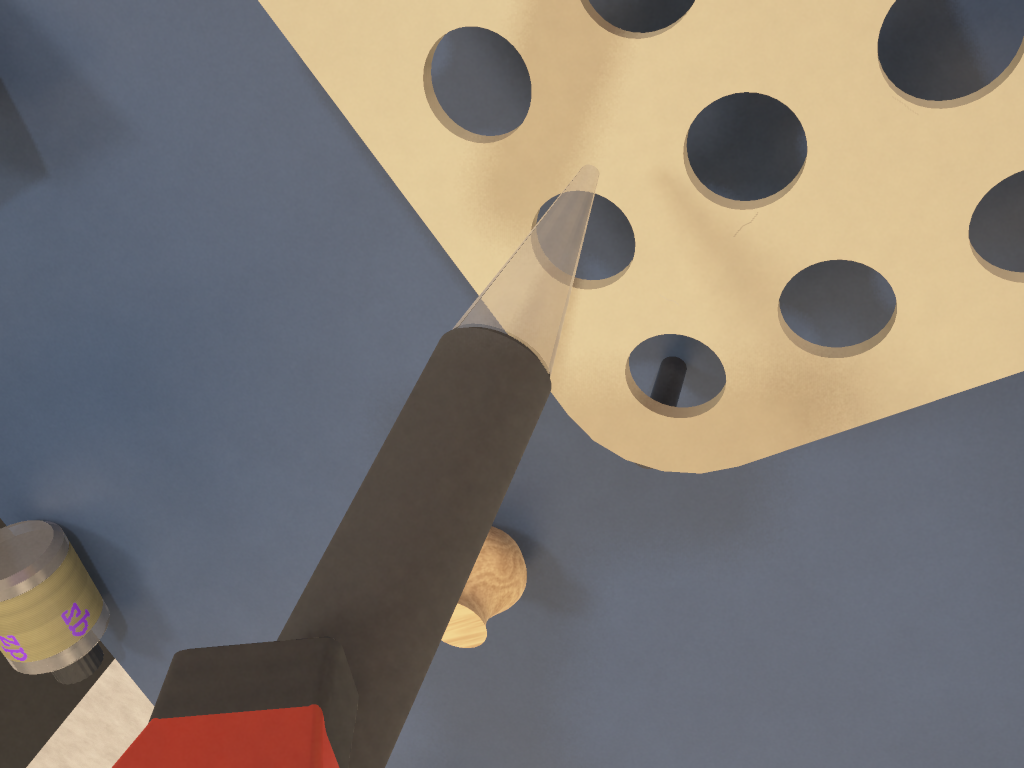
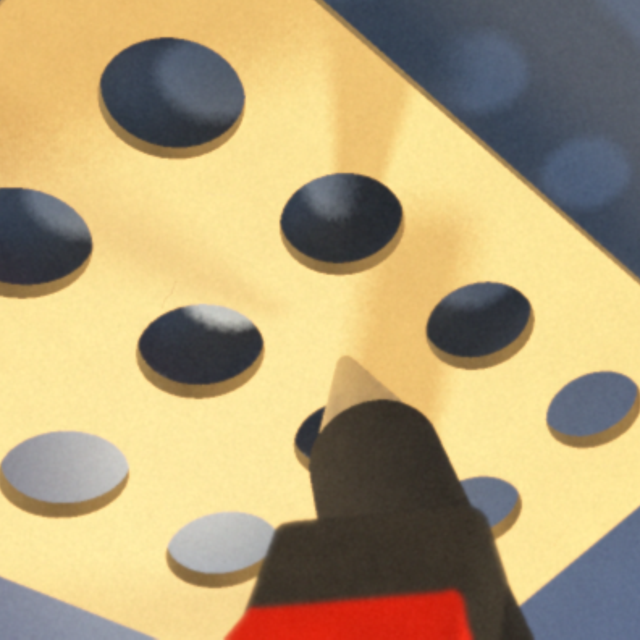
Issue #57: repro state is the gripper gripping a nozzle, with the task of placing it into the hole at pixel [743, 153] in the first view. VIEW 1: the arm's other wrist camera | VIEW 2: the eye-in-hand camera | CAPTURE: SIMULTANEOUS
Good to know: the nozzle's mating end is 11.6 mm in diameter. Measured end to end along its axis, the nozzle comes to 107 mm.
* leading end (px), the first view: (590, 172)
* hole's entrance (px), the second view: (201, 352)
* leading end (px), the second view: (345, 364)
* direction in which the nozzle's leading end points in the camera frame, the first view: [0.36, -0.78, 0.51]
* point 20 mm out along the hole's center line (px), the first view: (724, 219)
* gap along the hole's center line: 9.5 mm
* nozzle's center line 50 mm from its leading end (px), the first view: (417, 525)
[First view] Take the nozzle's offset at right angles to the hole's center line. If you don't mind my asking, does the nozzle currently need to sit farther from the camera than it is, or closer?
closer
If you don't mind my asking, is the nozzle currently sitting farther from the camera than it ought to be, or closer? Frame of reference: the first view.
farther
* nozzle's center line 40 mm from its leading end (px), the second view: (388, 498)
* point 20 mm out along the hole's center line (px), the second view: (195, 460)
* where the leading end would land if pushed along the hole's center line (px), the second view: (340, 319)
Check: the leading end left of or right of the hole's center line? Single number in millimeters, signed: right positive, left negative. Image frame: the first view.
-16.1
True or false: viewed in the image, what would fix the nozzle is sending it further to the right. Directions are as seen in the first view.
True
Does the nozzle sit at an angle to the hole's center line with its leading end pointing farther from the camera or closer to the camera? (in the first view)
closer
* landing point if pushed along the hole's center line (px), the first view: (607, 144)
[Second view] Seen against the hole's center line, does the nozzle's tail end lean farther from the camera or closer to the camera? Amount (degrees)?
closer, 20 deg
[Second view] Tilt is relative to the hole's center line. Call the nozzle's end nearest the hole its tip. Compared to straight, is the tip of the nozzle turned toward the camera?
No
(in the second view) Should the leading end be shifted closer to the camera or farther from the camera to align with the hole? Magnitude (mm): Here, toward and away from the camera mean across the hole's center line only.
farther, 3.8 mm
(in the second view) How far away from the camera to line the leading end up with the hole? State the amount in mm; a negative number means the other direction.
+3.8
